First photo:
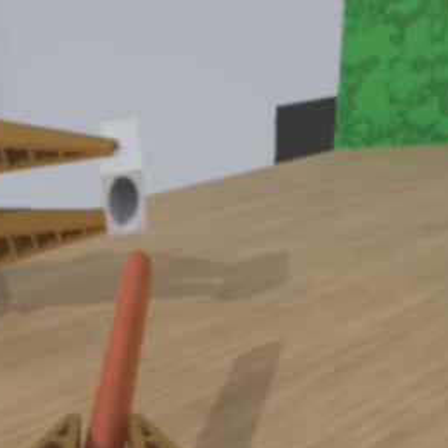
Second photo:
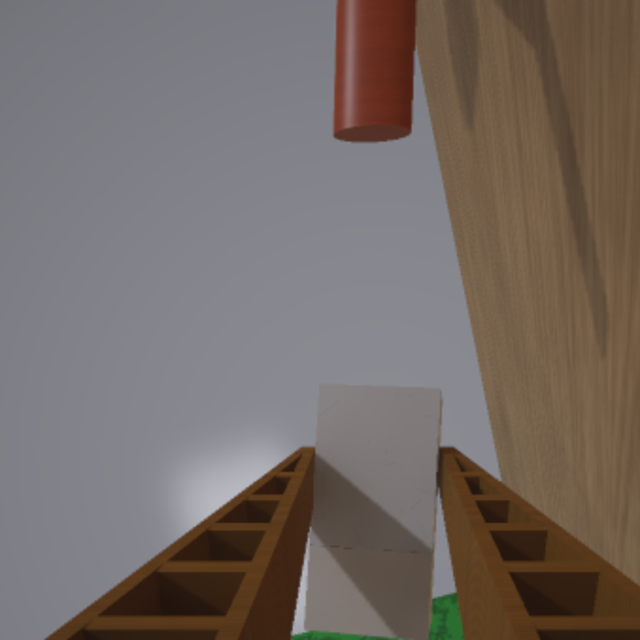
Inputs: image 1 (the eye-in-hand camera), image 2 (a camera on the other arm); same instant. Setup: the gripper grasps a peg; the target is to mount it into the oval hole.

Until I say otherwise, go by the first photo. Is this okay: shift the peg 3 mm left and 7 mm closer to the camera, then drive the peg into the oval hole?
No. That move goes the wrong way. Tilt the peg's tail end 9 deg right, pivoting on its tip. Twist it 7 deg counterclockwise, as seen from its tail end. Move the peg 3 mm left and 7 mm farther from the camera. Then guide it straight in.
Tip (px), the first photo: (137, 276)
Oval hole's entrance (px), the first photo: (124, 203)
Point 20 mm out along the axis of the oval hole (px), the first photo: (126, 230)
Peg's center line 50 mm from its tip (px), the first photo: (115, 393)
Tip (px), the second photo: (371, 134)
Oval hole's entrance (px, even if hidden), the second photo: (383, 391)
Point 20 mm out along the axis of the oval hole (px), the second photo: (389, 301)
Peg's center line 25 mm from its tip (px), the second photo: (375, 17)
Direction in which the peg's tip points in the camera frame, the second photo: [-0.03, 0.99, 0.10]
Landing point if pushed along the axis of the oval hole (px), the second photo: (356, 393)
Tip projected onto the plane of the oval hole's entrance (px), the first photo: (130, 186)
